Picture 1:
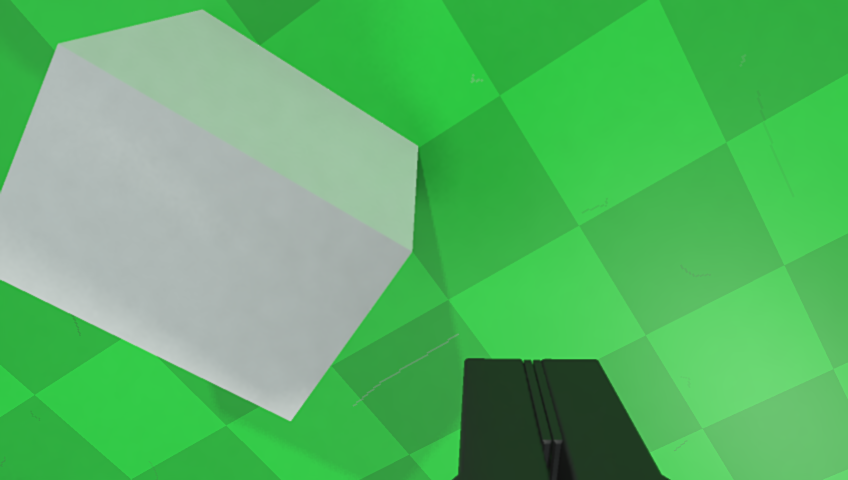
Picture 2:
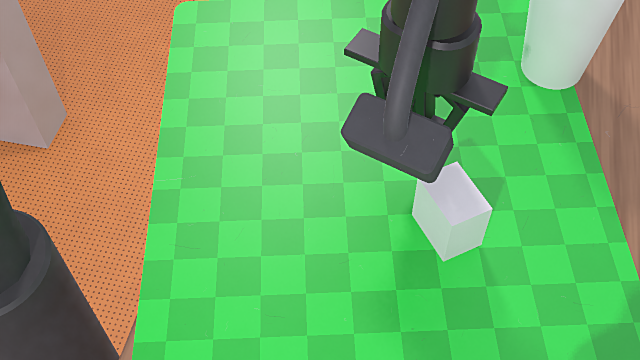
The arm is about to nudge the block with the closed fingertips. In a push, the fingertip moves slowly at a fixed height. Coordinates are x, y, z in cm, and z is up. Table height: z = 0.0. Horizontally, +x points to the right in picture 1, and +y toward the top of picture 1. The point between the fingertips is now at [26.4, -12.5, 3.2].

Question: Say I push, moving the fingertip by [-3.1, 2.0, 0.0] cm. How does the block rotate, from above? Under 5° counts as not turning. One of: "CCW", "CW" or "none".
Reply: none

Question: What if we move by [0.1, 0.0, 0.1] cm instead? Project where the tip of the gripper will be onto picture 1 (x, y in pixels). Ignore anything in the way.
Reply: [535, 391]
